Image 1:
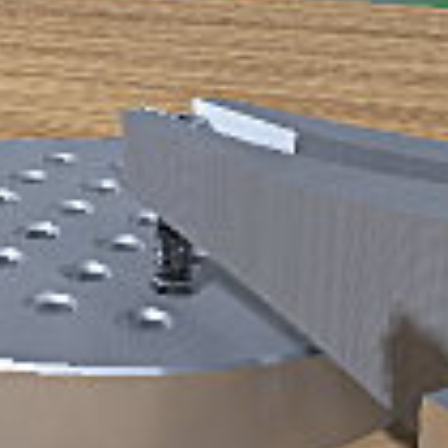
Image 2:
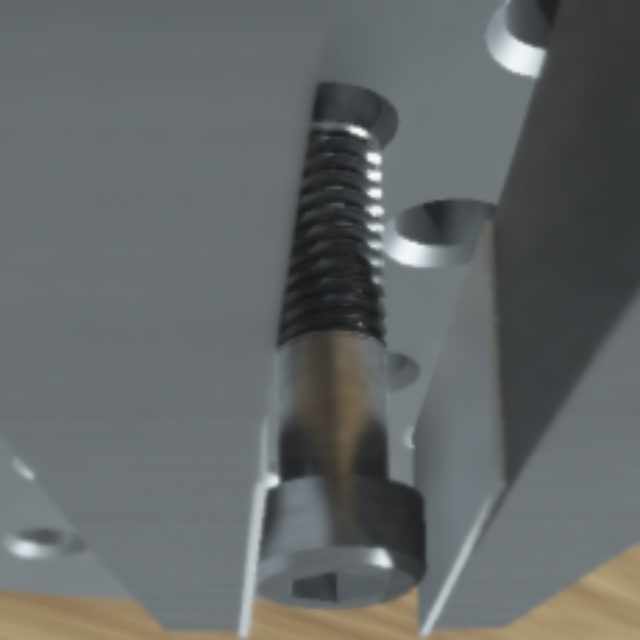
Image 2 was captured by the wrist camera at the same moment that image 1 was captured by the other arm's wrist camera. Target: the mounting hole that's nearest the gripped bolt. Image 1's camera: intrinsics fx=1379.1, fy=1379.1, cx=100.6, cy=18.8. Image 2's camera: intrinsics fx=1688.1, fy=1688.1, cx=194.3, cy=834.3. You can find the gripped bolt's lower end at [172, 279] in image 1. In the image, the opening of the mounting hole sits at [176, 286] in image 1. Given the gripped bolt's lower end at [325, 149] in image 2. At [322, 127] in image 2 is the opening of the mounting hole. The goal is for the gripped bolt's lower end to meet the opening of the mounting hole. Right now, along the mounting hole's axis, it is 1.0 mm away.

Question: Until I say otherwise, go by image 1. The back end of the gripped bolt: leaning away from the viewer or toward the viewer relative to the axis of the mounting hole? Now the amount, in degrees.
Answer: 0°
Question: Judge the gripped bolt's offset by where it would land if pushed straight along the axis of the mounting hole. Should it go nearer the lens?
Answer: Yes
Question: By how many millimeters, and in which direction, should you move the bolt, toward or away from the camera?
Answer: 1 mm toward the camera
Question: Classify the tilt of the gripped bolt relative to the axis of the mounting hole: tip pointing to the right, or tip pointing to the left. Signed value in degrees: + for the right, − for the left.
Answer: 0
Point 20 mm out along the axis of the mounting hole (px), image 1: [180, 187]
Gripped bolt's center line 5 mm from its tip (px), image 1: [173, 255]
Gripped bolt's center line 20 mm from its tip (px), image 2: [332, 414]
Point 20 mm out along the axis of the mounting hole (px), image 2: [328, 394]
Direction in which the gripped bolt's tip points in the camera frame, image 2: [-0.01, -0.99, 0.15]
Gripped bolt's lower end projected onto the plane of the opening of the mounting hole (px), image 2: [325, 135]
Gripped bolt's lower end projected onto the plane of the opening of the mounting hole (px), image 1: [172, 285]
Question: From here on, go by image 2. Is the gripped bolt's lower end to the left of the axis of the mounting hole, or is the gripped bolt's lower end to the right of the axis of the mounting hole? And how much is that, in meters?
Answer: 0.000 m
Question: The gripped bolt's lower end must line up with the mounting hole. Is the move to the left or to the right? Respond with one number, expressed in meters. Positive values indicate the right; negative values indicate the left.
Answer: 0.000
